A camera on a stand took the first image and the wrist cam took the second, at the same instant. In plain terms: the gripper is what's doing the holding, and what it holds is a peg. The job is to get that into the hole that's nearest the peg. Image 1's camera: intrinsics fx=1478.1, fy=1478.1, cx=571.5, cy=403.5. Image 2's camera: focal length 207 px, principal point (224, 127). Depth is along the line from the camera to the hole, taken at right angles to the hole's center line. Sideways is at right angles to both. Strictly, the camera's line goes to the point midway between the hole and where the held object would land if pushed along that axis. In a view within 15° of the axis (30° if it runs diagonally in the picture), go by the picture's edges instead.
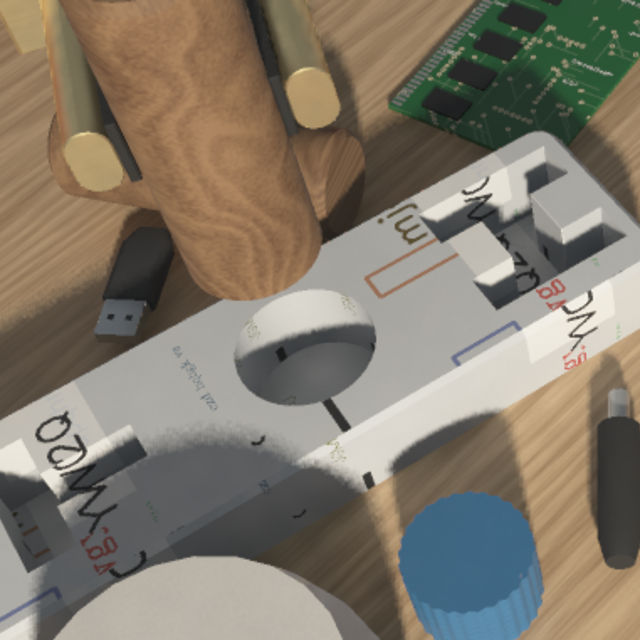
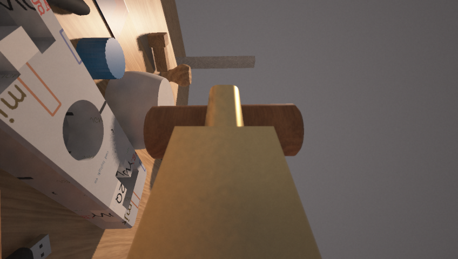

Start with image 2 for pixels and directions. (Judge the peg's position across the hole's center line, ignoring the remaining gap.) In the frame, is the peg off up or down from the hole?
down

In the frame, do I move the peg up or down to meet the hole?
up

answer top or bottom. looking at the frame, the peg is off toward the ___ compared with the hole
bottom

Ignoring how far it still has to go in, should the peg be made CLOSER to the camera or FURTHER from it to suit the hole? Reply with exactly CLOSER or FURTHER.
CLOSER

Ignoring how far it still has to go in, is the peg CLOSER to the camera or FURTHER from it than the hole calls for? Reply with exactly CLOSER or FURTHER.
FURTHER
